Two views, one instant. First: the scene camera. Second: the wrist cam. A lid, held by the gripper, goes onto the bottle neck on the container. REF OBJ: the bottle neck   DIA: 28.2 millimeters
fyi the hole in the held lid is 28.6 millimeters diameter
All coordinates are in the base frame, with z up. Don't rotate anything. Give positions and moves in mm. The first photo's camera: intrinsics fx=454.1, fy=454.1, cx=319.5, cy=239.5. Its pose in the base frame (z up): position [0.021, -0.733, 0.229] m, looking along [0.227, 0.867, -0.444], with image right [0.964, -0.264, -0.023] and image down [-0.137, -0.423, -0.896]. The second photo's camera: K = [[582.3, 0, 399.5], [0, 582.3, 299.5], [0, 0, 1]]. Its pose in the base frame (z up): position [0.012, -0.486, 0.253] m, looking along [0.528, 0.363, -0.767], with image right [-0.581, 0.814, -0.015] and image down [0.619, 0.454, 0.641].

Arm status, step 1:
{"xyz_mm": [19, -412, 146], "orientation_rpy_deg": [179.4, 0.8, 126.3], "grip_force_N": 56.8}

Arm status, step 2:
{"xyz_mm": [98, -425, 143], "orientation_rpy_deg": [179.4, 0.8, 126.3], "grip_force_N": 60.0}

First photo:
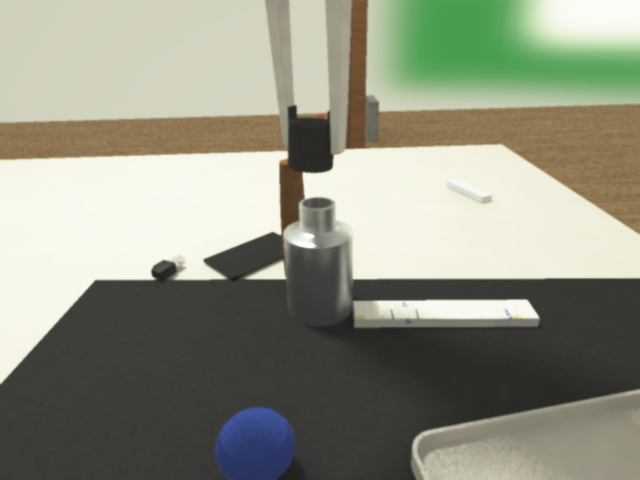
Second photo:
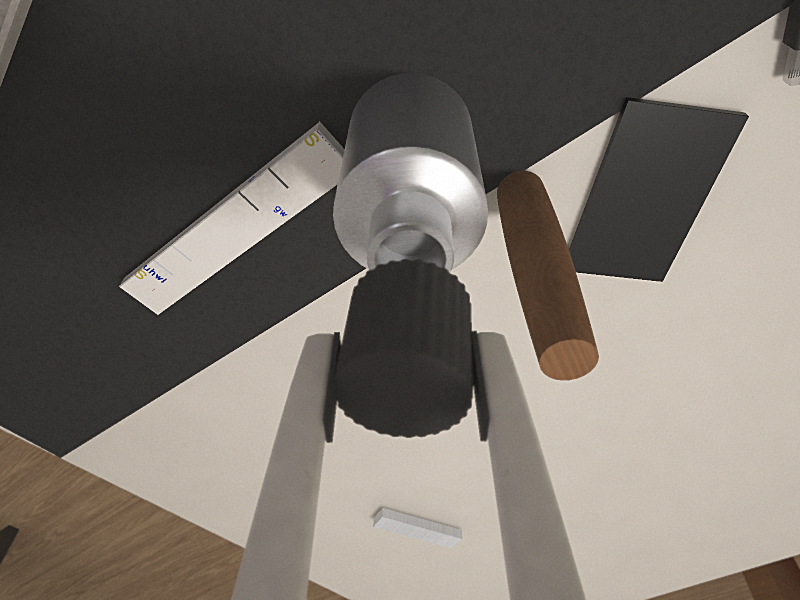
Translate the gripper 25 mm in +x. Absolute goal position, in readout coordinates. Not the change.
[123, -425, 143]

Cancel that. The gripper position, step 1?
[19, -412, 146]

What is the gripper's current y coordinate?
-425 mm
